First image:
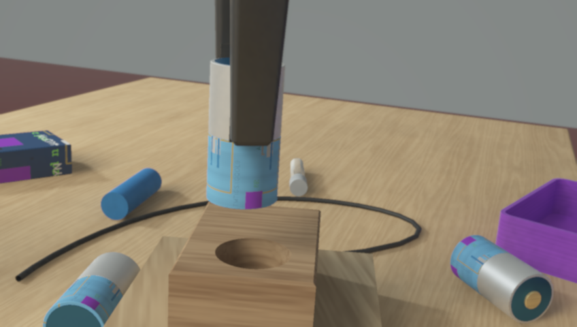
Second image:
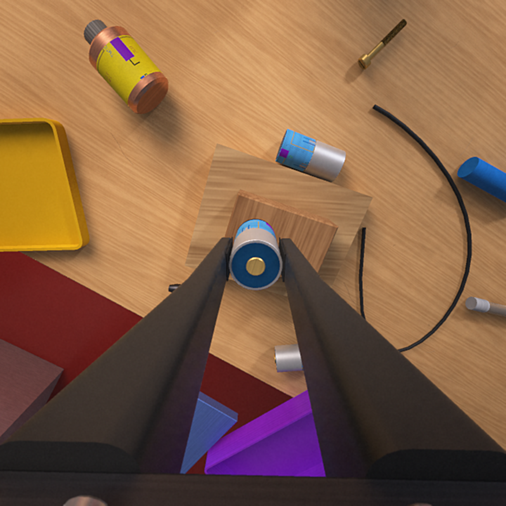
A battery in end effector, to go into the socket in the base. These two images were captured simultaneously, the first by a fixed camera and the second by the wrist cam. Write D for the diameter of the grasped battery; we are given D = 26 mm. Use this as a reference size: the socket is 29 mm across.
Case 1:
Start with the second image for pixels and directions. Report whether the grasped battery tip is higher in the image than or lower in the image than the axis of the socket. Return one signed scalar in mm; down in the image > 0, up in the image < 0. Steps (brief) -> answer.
Tip at (255, 238), socket at (255, 238)
Gap along the axis ≈ 21.9 mm
Pushed straight in, it lands at (255, 231)
Its miss has a component of 7.0 px up in the image
Scale that way ≈ 1.31 px/mm
Offset = 7.0 / 1.31 = 5.3 mm
=> -5.3
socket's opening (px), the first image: (253, 252)
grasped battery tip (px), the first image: (241, 198)
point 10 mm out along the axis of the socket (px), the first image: (254, 228)
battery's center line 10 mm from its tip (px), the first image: (243, 172)
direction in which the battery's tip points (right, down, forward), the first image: [-0.06, 0.96, 0.27]
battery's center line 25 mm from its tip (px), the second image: (255, 250)
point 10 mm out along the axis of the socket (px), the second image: (255, 241)
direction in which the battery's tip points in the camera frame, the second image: [0.01, -0.31, 0.95]
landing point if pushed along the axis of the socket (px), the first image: (239, 253)
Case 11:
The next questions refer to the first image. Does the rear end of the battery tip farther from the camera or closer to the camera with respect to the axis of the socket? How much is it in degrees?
0°
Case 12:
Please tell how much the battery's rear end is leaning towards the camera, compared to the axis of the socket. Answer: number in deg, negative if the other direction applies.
0
